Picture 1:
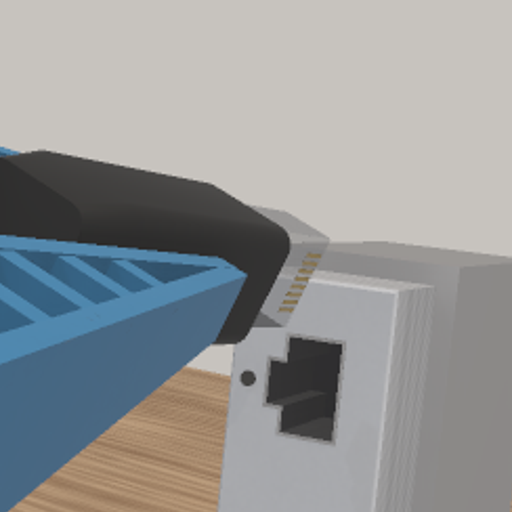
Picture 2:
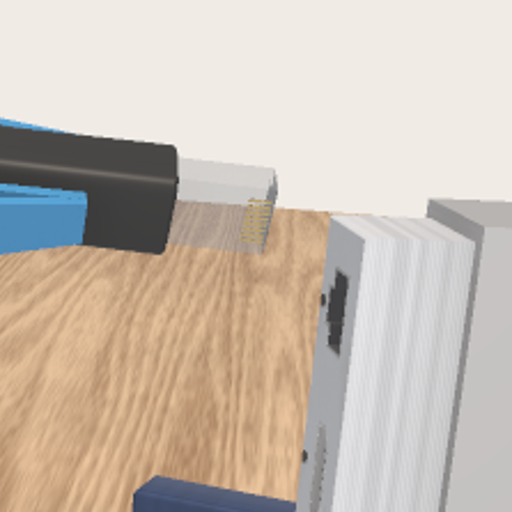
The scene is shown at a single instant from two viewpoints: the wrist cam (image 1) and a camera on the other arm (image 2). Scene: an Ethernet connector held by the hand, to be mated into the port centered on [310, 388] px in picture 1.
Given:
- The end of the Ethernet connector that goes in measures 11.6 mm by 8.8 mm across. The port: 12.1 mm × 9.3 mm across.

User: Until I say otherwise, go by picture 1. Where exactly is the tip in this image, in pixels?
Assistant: (286, 269)

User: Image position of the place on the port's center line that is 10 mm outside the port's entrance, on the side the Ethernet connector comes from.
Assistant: (278, 397)

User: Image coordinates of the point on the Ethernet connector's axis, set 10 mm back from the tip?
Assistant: (244, 265)

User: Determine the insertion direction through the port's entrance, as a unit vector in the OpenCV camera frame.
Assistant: [0.38, -0.01, 0.93]

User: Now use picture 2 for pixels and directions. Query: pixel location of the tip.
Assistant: (269, 211)

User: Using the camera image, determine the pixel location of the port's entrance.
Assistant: (338, 312)

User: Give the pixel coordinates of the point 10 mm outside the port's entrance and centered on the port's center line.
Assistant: (273, 309)

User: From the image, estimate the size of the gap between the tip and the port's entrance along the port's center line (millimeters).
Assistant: 12

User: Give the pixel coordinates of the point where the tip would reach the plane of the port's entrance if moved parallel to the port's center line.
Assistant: (350, 215)

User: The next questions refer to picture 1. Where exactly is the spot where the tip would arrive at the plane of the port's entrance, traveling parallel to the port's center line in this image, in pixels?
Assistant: (326, 267)

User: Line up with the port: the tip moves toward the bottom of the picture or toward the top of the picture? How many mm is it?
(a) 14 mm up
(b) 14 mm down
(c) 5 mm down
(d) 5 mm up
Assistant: b

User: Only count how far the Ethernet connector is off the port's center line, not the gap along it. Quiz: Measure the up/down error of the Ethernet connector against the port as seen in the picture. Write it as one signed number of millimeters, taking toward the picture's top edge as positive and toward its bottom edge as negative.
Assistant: +14 mm

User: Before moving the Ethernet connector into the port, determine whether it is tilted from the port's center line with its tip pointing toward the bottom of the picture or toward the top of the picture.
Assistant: Down

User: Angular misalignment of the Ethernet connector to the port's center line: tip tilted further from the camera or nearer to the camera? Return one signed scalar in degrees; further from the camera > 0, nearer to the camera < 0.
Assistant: -3

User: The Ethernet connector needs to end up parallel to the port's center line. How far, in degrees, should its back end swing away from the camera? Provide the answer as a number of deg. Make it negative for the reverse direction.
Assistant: -3

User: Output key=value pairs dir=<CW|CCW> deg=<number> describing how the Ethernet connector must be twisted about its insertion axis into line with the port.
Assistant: dir=CCW deg=22

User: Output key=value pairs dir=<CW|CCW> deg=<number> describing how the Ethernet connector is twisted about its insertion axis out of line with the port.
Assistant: dir=CW deg=22

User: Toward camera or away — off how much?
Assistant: 5 mm toward the camera.

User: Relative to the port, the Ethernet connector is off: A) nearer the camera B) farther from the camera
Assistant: A
